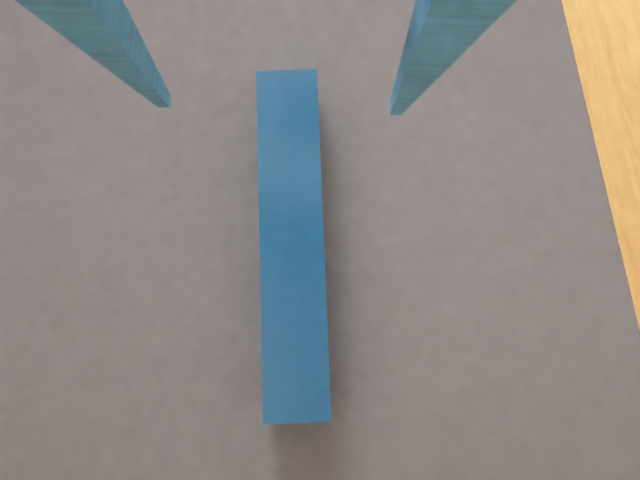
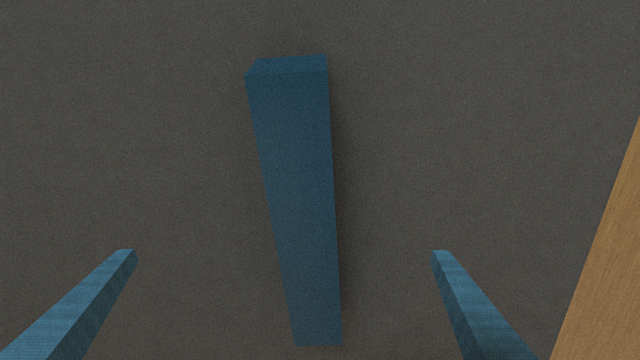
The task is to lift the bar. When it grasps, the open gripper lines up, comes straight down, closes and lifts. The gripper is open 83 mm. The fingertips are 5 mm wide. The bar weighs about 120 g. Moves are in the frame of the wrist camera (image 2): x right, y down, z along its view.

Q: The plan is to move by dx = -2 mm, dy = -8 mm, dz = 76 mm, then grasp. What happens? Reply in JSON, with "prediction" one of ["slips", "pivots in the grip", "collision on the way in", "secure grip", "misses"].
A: {"prediction": "secure grip"}

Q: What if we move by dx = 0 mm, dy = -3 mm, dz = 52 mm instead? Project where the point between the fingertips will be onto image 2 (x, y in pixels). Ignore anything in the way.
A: [297, 220]
